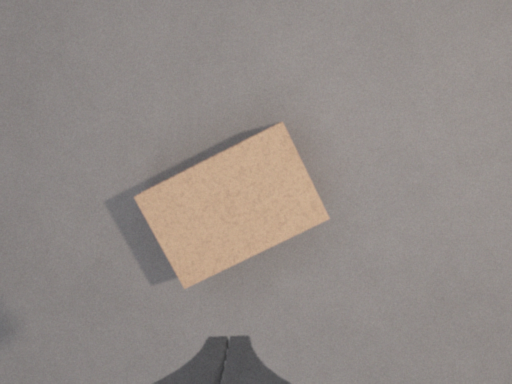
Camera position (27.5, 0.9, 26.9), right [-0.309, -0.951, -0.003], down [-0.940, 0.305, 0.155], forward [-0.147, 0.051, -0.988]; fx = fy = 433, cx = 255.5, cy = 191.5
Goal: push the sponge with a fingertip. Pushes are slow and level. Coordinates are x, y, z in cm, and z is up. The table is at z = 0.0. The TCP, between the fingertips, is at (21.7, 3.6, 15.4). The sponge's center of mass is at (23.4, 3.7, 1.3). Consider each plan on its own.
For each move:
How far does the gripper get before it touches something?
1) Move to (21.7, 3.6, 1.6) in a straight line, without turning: About 12.9 cm
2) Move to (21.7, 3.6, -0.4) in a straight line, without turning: About 12.8 cm
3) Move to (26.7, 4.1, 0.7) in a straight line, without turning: About 13.6 cm
